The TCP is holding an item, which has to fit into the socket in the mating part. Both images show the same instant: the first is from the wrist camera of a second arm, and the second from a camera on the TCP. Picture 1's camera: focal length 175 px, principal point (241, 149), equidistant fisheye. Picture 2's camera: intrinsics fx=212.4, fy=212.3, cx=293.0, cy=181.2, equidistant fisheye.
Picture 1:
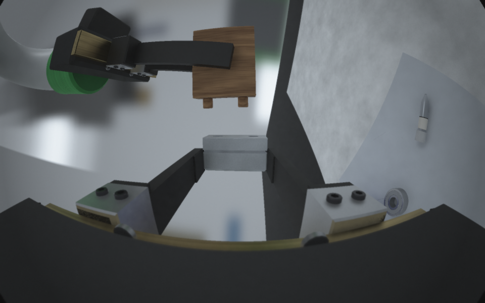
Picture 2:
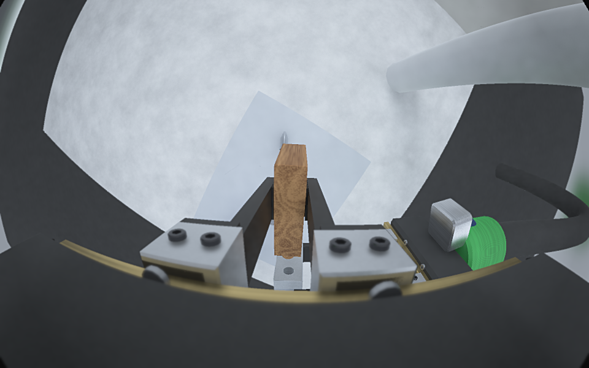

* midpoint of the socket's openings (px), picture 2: (289, 258)
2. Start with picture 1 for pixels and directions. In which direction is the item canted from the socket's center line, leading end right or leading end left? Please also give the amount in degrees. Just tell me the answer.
right, 1 deg
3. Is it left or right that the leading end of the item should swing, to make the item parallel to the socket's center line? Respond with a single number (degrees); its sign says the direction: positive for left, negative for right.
1
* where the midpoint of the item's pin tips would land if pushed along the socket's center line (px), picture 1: (225, 136)
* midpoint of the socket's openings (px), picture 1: (235, 136)
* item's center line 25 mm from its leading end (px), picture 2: (290, 209)
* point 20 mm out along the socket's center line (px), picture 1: (235, 108)
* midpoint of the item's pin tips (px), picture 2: (289, 242)
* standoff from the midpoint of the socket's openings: 20.8 mm
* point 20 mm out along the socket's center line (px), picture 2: (289, 237)
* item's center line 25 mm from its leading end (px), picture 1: (224, 73)
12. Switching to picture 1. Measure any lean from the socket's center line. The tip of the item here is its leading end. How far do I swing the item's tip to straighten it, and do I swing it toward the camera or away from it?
2°, toward the camera
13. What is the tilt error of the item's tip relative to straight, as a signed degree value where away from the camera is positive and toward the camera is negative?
+2°
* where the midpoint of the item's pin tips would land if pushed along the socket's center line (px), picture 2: (289, 265)
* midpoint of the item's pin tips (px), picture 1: (225, 107)
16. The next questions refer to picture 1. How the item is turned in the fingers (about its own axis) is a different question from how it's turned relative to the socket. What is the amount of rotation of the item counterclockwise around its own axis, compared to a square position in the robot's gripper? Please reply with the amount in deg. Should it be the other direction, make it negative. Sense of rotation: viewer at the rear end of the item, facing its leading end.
0
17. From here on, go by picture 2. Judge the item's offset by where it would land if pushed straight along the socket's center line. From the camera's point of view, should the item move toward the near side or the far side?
Toward the far side.
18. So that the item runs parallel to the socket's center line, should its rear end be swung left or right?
left
